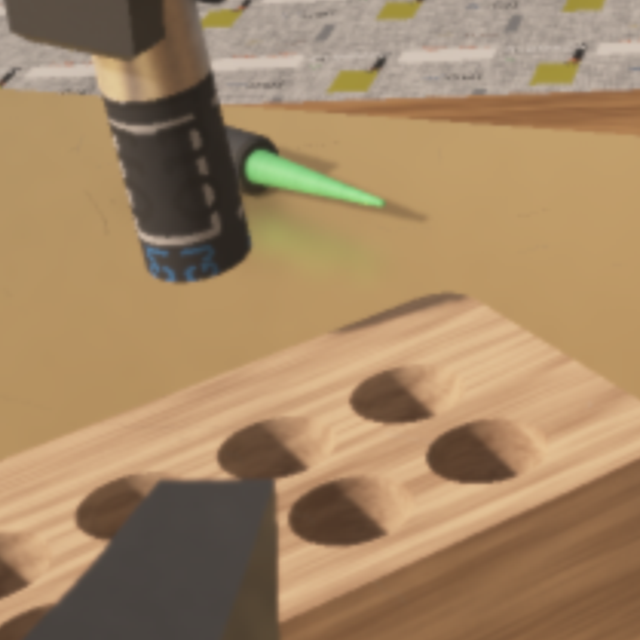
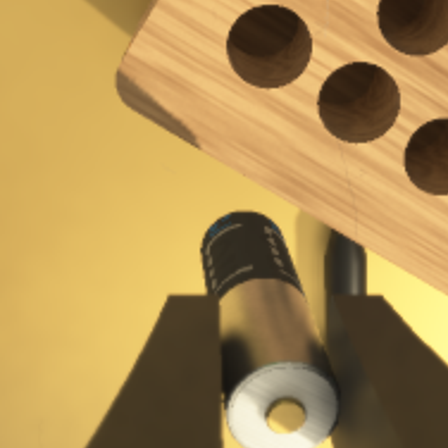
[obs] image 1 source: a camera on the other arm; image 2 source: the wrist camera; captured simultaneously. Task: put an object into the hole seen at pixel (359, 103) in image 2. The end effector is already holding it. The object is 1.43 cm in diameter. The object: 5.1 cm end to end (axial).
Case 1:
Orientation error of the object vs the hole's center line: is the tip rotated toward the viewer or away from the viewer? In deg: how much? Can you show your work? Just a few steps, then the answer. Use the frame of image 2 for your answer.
Tip at (242, 249)
50 mm back along its center line: (285, 412)
If it were straight, that would be at (254, 413)
The difference has a component of 7.7 px away from the viewer
At about 6.88 px/mm, that's 7.7 / 6.88 = 1.1 mm
Its back end leans asin(1.1 / 50) = 1° that way, so its tip points toward the viewer
Answer: 1° toward
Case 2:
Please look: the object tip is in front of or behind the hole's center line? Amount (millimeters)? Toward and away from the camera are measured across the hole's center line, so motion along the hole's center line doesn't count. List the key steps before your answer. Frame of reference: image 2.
Image 2: tip at (242, 249), hole at (359, 103)
Image 1: tip at (199, 256), hole at (276, 447)
Let g be the gap along the axis, d the offset away from image 2's camera, and s the offset to the right in image 2
s ≈ -26.1 mm
In image 2 it looks 11.2 mm out along the axis: 0.29 g + 0.92 d + 0.26 s = 11.2
In image 1 it looks 26.7 mm out along the axis: 0.87 g + 0.17 d - 0.47 s = 26.7
Solving: g = 13.6 mm, d = 15.3 mm
Answer: 15.3 mm behind
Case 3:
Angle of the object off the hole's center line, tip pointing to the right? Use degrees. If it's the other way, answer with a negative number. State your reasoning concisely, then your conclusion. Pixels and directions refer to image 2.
Tip at (242, 249)
50 mm back along its center line: (285, 412)
If it were straight, that would be at (254, 413)
The difference has a component of 29.3 px to the right
At about 8.27 px/mm, that's 29.3 / 8.27 = 3.5 mm
Its back end leans asin(3.5 / 50) = 4° that way, so its tip points to the left
Answer: -4
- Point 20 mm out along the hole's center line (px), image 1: (250, 303)
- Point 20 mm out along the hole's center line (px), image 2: (378, 135)
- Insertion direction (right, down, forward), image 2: [0.00, -0.31, 0.95]
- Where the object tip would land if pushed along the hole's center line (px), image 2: (240, 218)
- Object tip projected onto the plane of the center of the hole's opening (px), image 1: (216, 347)
